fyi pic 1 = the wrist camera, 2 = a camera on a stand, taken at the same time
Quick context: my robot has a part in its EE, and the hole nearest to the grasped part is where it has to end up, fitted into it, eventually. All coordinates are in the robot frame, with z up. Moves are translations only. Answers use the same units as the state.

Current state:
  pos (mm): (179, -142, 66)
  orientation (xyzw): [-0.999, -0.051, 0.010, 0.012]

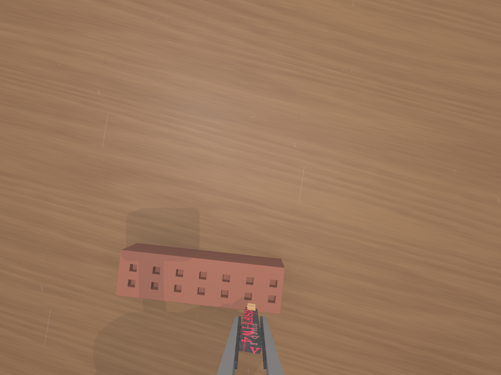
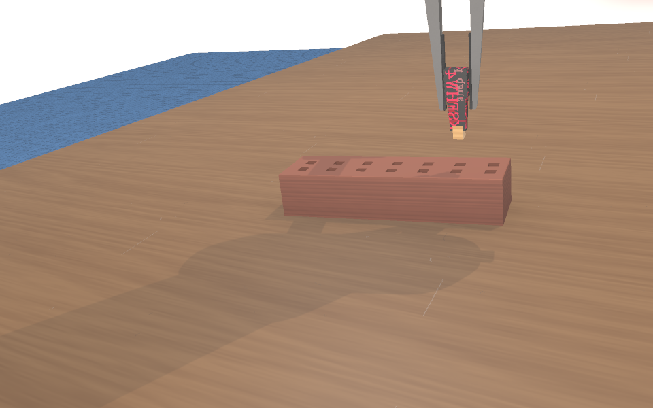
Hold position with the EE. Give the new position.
(179, -142, 66)
